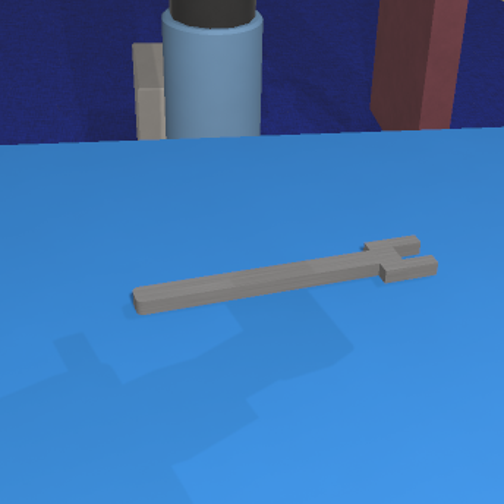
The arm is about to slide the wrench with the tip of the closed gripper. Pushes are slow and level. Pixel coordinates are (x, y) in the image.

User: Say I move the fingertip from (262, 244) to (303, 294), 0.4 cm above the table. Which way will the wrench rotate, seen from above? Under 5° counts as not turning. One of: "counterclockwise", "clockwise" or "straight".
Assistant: counterclockwise
